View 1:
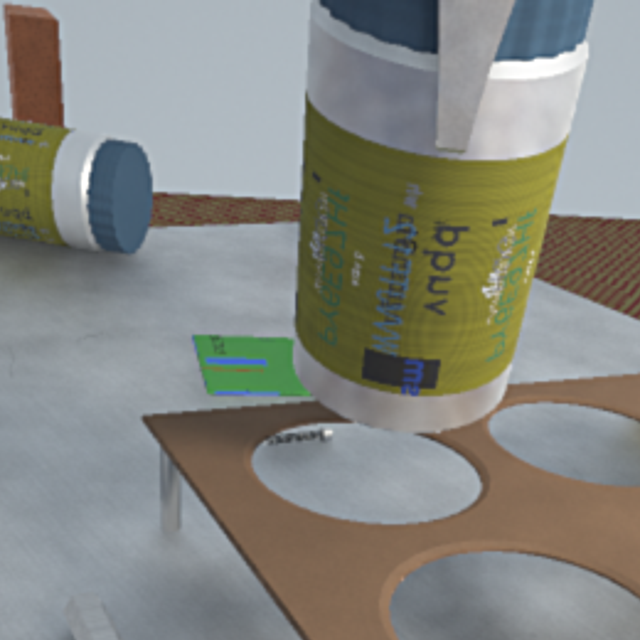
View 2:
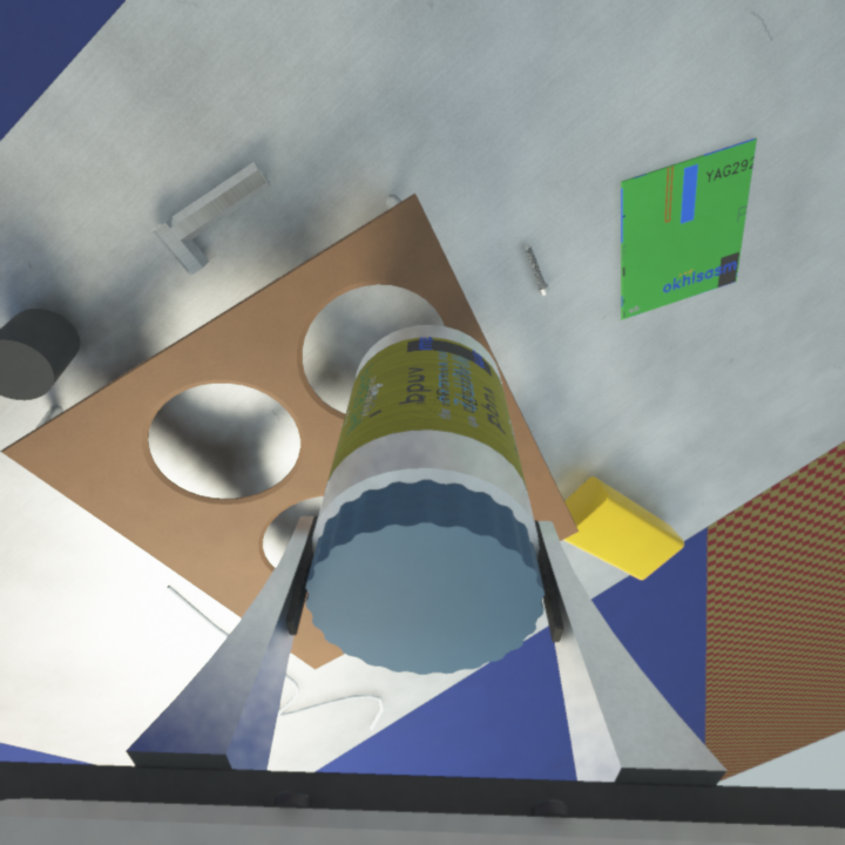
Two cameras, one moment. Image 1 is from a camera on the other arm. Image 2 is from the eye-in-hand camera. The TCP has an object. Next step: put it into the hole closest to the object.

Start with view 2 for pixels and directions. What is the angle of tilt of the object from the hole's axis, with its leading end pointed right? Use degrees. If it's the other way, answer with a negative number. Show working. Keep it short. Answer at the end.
Leading end at [427, 390]
50 mm back along its center line: [426, 482]
If it were straight, that would be at [470, 480]
The difference has a component of 41.6 px left
At about 3.64 px/mm, that's 41.6 / 3.64 = 11.4 mm
Its tail end leans asin(11.4 / 50) = 13° that way, so its leading end points right
=> 13
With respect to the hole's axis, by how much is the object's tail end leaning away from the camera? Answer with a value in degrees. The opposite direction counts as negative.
-5
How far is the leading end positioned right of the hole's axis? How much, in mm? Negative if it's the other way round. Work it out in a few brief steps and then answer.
Leading end at [427, 390], hole at [378, 358]
Gap along the axis ≈ 18.2 mm
Pushed straight in, it lands at [416, 367]
Its miss has a component of 31.8 px right
Scale that way ≈ 2.63 px/mm
Offset = 31.8 / 2.63 = 12.1 mm
=> 12.1
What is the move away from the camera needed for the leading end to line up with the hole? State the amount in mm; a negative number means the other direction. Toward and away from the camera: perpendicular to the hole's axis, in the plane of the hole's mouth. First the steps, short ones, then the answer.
View 2: leading end at [427, 390], hole at [378, 358]
View 1: leading end at [399, 371], hole at [368, 463]
Let g be the gap along the axis, d the offset away from view 2's camera, and s the offset to the right in view 2
s ≈ 12.1 mm
In view 2 it looks 16.7 mm out along the axis: 0.47 g + 0.88 d - 0.06 s = 16.7
In view 1 it looks 22.9 mm out along the axis: 0.91 g + 0.16 d + 0.39 s = 22.9
Solving: g = 18.2 mm, d = 10.1 mm
=> -10.1
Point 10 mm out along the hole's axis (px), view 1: [373, 425]
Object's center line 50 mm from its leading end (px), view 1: [429, 165]
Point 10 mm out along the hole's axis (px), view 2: [382, 370]
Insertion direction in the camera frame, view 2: [-0.22, -0.54, 0.81]
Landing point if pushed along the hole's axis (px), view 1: [390, 440]
